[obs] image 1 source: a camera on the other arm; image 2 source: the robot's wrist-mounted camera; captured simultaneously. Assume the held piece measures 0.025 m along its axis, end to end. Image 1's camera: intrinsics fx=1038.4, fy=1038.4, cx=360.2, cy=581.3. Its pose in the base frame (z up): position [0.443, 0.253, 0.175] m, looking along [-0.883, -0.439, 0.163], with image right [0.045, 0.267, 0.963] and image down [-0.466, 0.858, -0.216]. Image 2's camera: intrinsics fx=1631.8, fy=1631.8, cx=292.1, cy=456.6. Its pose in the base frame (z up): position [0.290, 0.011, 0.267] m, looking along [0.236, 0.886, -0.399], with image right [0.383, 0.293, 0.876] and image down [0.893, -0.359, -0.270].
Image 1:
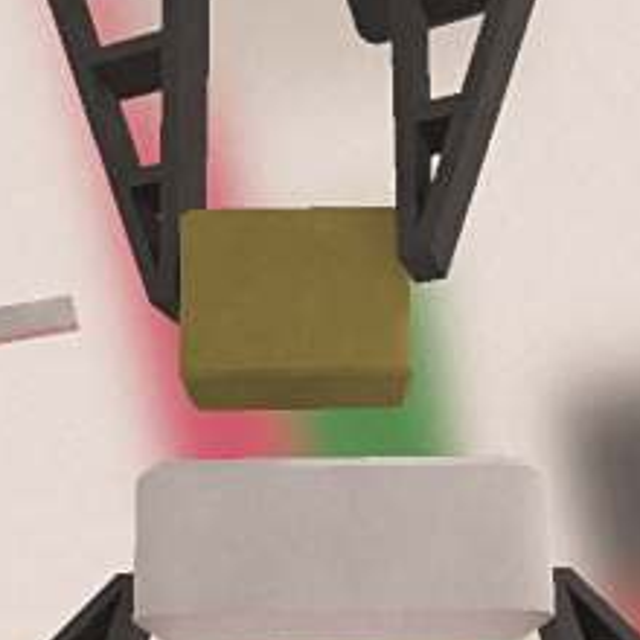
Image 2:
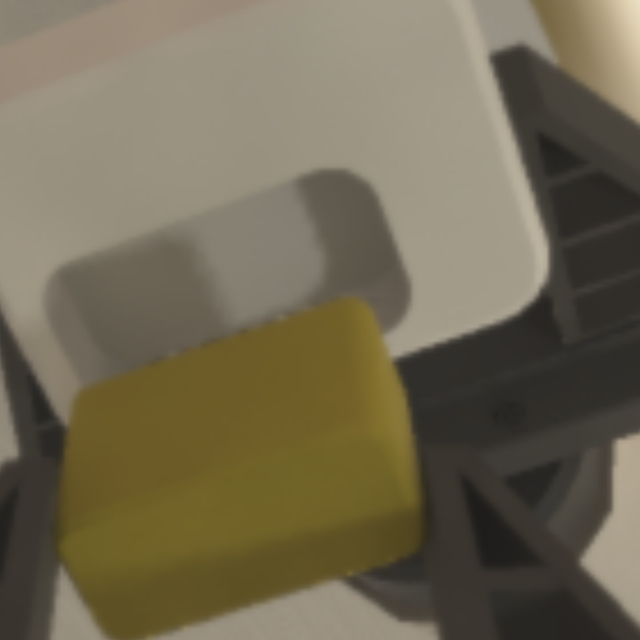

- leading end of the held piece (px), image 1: [298, 393]
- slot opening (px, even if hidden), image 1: [307, 483]
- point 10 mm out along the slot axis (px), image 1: [306, 419]
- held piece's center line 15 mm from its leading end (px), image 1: [296, 296]
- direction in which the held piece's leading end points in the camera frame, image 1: [0.02, 0.98, -0.17]
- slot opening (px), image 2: [227, 299]
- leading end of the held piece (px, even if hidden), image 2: [239, 399]
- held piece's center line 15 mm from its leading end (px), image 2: [240, 480]
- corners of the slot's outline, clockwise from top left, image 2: [24, 277], [362, 153], [425, 320], [105, 432]
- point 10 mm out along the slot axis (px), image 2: [228, 344]
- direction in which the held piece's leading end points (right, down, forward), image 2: [-0.03, -0.55, 0.84]
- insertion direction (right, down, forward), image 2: [-0.04, -0.54, 0.84]
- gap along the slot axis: 12 mm
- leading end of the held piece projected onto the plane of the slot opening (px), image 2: [237, 344]
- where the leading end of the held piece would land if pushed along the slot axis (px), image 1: [298, 473]

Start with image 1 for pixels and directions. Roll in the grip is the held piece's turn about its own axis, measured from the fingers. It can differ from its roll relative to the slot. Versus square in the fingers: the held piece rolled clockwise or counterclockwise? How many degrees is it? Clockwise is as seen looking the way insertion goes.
20° counterclockwise

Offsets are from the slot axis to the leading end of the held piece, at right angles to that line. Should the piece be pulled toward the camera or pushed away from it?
pushed

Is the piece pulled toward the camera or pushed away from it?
pulled

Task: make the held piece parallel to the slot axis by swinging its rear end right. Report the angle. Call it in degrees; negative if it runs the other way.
0
